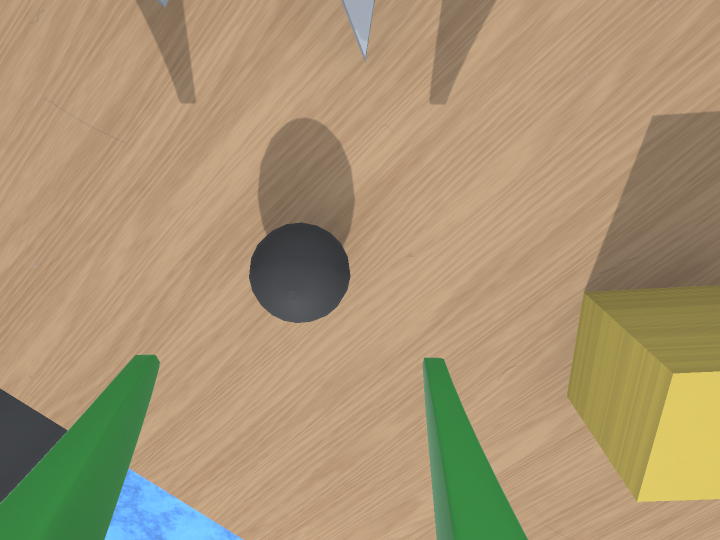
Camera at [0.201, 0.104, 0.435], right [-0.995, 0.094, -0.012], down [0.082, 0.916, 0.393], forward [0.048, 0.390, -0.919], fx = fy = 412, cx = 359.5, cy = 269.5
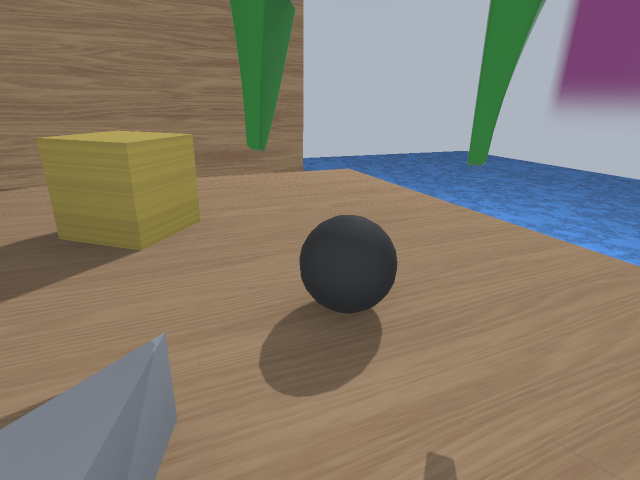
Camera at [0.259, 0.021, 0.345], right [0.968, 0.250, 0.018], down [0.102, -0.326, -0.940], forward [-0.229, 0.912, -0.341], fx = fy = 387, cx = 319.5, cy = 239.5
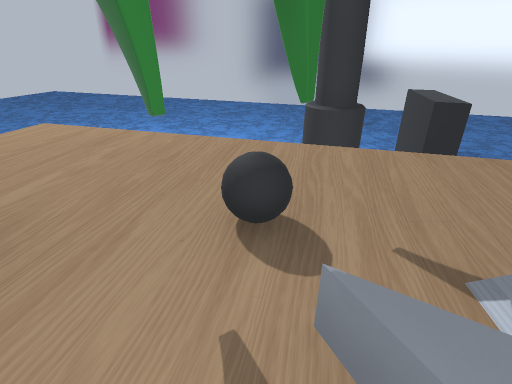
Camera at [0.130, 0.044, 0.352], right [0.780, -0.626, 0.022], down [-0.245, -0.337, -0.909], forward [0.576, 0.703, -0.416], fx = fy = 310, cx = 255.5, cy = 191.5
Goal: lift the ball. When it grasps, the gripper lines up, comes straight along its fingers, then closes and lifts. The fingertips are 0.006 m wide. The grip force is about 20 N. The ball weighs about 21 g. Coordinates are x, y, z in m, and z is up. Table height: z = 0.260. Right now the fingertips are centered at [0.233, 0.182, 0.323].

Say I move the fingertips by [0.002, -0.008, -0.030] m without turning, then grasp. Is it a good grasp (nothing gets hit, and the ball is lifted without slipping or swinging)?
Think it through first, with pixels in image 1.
Open fingertips: [183, 295] and [408, 297]
Their height above the table: 0.033 m
Way in: clear.
The fingers overlap it by 0.007 m from their tips.
They meet a corner or a slope.
That's too steep for friction to hold.
Answer: No

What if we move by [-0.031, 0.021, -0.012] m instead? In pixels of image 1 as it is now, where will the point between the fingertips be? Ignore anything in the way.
[385, 381]

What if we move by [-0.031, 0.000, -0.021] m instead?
[381, 321]

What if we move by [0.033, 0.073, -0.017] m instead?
[249, 480]

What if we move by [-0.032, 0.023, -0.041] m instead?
[386, 342]

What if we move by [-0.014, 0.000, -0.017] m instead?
[334, 329]

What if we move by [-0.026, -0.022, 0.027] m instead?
[363, 341]

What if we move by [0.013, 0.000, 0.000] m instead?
[250, 363]

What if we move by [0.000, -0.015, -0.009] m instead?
[287, 306]
